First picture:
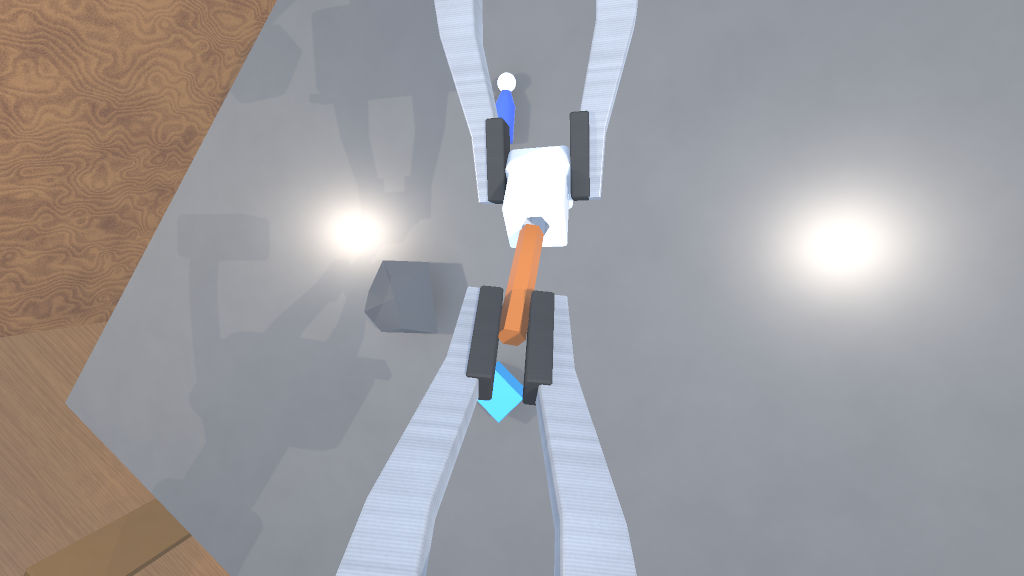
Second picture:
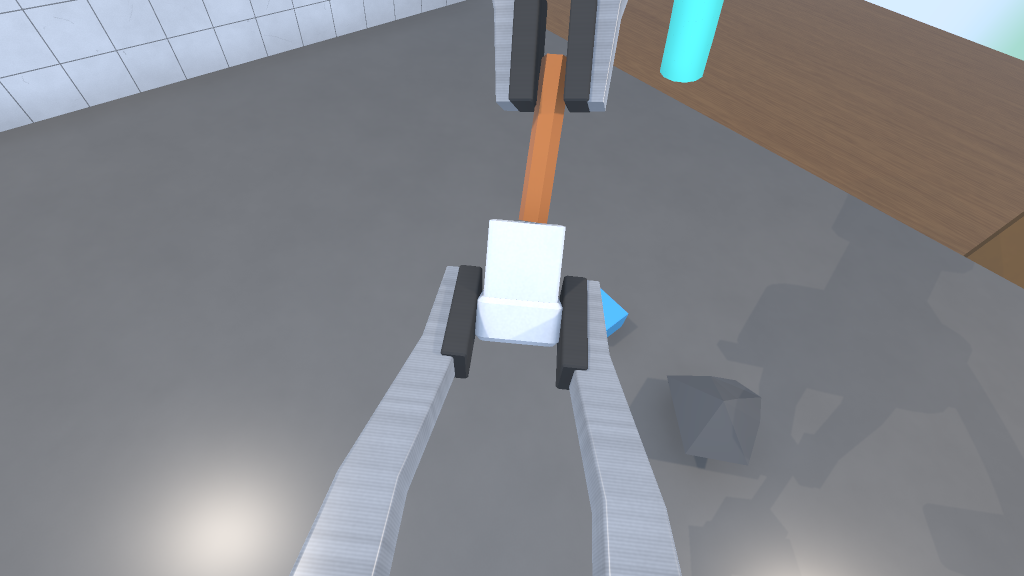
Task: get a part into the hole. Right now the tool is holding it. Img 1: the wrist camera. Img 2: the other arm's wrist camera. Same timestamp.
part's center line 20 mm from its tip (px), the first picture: (523, 275)
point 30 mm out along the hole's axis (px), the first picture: (528, 293)
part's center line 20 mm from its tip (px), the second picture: (543, 150)
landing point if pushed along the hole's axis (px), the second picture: (532, 222)
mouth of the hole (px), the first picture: (535, 226)

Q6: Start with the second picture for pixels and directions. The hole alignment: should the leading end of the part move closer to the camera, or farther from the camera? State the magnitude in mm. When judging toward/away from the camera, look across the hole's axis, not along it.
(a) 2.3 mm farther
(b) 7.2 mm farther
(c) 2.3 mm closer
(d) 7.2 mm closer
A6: c

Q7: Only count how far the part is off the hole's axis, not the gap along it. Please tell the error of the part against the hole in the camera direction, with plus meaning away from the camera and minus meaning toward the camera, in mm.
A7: +2.3 mm

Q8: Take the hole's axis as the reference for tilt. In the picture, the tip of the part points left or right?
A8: left

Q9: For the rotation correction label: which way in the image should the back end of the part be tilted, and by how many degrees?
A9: Left, 3.1°
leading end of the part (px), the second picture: (532, 221)
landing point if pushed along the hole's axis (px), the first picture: (531, 232)

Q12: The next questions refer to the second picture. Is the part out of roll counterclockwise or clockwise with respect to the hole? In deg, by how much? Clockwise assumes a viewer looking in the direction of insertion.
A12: 12.0° clockwise
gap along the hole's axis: 0.4 mm
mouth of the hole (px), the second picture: (527, 222)
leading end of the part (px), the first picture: (531, 232)
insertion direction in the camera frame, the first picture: [0.11, -0.75, 0.66]
